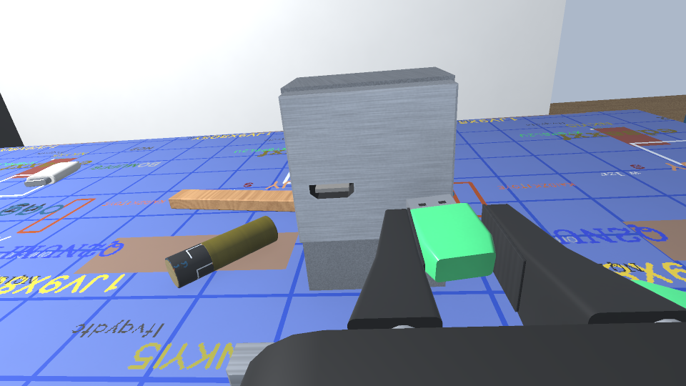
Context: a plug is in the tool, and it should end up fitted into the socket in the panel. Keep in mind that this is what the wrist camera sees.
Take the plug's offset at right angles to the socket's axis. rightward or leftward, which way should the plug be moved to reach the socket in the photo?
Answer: leftward

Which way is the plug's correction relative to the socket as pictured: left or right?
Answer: Left

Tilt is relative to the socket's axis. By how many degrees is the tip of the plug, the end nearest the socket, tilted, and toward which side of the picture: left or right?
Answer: 7.8° to the left

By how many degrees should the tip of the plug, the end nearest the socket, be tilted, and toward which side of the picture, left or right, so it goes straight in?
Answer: 7.8° to the right

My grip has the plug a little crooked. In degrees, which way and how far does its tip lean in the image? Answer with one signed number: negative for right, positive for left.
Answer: 7.8°

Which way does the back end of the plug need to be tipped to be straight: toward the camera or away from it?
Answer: The back end needs to be tipped toward the camera.

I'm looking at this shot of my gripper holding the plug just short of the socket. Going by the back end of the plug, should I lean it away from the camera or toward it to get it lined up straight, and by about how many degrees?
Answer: Toward the camera, 8.5°

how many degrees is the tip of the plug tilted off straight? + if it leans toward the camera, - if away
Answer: +8.5°

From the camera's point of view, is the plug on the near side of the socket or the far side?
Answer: The far side.

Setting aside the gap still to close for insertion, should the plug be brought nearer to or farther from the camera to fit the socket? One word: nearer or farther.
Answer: nearer
